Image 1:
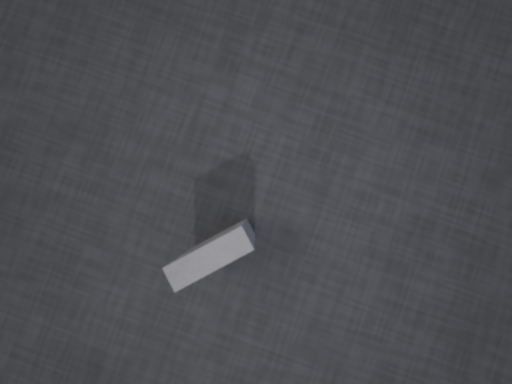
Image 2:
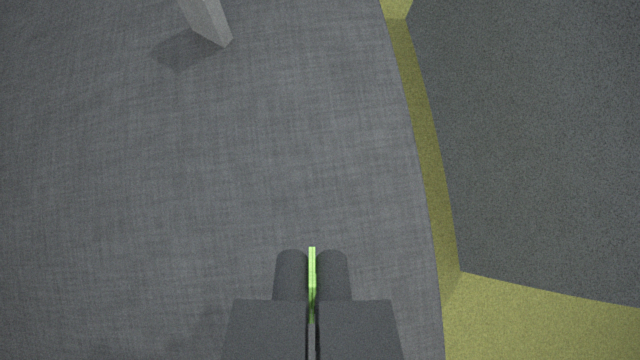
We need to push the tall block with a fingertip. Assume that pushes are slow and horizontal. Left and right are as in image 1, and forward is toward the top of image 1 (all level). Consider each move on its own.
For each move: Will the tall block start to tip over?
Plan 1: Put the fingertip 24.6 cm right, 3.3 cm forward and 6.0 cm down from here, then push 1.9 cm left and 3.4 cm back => Yes.
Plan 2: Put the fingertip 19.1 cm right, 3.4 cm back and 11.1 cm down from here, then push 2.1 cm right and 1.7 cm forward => No.
